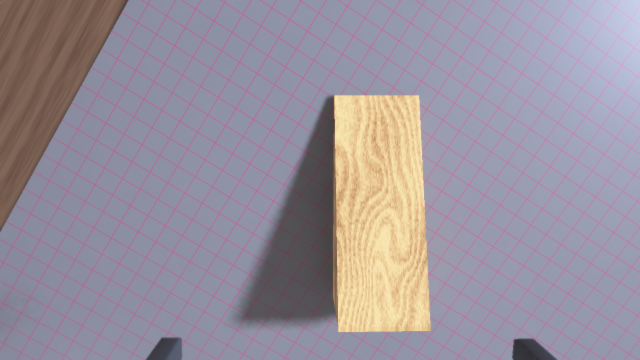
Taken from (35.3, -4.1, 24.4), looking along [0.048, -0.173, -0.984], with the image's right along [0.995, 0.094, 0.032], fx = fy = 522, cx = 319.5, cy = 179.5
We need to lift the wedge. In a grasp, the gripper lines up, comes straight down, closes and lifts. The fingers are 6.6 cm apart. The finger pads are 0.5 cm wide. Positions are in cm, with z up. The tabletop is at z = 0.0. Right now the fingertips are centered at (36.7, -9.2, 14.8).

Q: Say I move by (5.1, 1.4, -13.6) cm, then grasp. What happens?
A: A finger hits the wedge on the way in.

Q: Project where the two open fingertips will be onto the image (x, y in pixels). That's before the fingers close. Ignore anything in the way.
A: (365, 178) and (509, 180)
